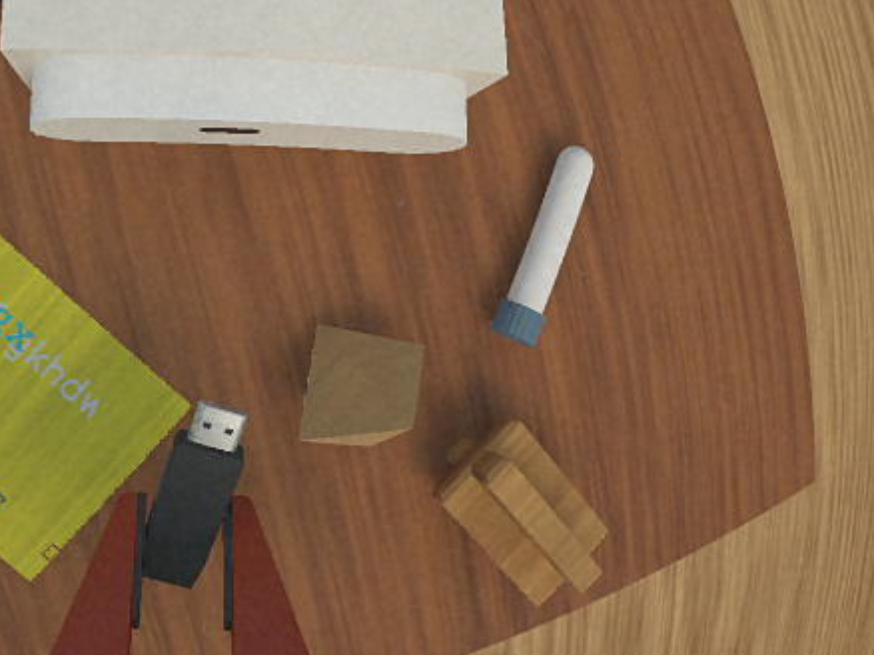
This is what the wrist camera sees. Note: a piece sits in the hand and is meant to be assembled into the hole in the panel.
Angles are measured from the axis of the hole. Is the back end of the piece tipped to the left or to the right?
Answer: left
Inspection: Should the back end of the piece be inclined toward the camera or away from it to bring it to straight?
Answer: The back end should be inclined 14° toward the camera.
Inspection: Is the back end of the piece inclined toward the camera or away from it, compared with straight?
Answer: The back end is inclined 14° away from the camera.
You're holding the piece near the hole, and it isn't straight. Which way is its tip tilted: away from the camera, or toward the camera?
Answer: toward
